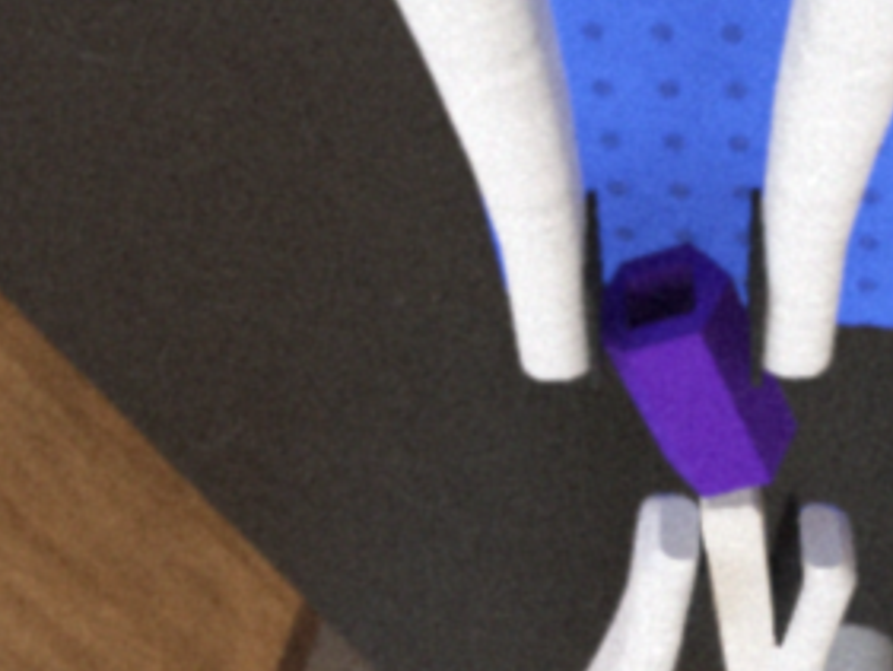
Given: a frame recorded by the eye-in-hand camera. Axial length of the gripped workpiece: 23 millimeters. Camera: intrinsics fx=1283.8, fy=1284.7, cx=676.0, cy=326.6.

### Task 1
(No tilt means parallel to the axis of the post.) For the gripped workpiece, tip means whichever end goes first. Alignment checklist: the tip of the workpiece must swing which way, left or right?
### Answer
left
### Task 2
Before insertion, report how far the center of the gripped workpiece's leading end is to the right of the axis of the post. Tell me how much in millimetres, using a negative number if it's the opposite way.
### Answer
1.1
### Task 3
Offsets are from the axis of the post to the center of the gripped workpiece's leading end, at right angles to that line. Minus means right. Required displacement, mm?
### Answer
1.1 mm
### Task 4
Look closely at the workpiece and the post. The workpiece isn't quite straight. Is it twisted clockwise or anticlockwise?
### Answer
anticlockwise
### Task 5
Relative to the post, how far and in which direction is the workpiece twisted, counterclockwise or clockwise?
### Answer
It's twisted 3° counterclockwise.
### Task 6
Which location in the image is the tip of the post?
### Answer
(729, 490)
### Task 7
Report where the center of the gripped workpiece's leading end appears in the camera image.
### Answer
(733, 445)
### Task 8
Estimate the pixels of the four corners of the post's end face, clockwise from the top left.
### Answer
(704, 472), (752, 468), (755, 508), (705, 512)
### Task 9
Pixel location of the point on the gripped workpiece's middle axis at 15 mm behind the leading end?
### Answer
(687, 352)
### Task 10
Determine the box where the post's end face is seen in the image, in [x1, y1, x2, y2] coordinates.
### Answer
[704, 468, 755, 512]
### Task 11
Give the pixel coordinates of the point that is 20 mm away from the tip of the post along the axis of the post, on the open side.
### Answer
(711, 366)
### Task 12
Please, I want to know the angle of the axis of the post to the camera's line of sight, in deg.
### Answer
36
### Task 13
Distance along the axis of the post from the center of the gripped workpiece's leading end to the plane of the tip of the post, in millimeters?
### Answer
7.6 mm
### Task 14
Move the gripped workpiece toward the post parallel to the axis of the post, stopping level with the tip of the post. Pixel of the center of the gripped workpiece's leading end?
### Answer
(739, 489)
